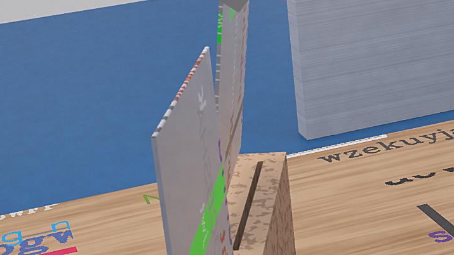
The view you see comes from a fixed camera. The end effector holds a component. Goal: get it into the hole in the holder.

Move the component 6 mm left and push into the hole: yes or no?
No. That move goes the wrong way. Tilt the component's tail end 9 deg left and 6 deg to the far side, pivoting on its bottom. Shift the component 6 mm right. Then guide it straight in.
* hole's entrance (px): (249, 201)
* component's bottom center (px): (225, 192)
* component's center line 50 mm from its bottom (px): (235, 11)
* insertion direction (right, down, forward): [0.10, 0.95, 0.30]
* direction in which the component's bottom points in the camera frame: [-0.06, 0.92, 0.39]
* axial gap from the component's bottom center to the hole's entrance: 3 mm
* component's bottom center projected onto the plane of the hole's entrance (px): (227, 203)
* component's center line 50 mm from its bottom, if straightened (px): (204, 7)
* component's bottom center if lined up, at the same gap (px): (248, 190)
